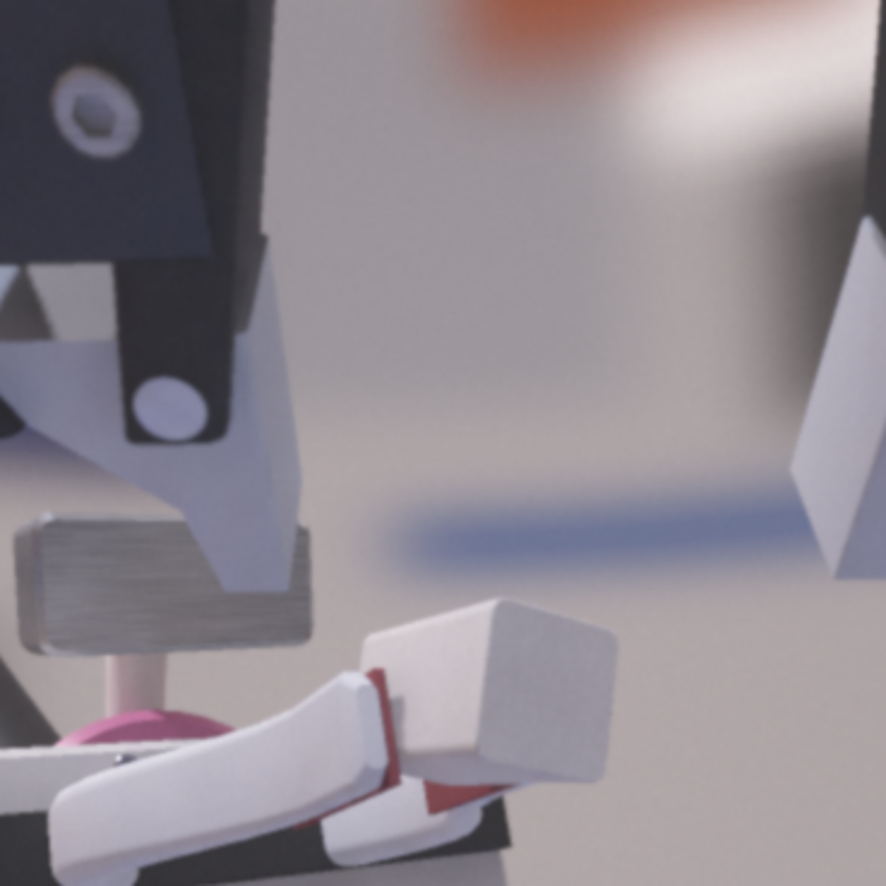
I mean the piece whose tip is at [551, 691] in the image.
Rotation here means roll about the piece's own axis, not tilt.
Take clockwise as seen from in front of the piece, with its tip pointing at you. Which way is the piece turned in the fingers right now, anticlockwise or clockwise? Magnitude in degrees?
clockwise, 13°

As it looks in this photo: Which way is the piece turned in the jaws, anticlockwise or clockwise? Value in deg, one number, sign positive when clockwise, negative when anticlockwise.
13

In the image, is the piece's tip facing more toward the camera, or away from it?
toward

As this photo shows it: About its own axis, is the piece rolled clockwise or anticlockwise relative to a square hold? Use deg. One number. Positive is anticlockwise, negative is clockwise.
-13
